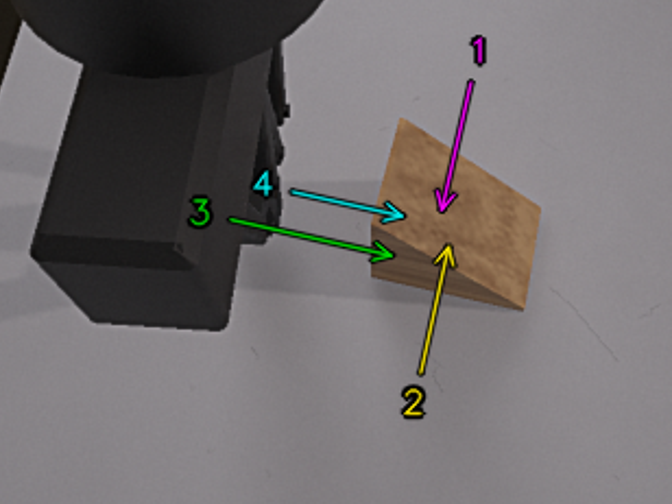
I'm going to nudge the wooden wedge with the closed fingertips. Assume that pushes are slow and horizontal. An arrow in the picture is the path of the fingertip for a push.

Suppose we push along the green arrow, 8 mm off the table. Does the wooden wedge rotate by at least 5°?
Yes

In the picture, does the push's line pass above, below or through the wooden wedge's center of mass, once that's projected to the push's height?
Below it

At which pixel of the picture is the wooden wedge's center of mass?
(439, 220)

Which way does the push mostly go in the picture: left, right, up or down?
right

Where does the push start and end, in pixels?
From (230, 219) to (391, 255)
